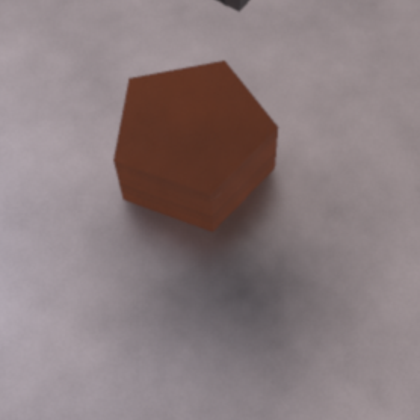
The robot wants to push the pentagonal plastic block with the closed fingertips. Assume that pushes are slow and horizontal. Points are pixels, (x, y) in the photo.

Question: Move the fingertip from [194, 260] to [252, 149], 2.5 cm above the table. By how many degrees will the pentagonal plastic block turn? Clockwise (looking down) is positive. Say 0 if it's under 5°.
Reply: -36
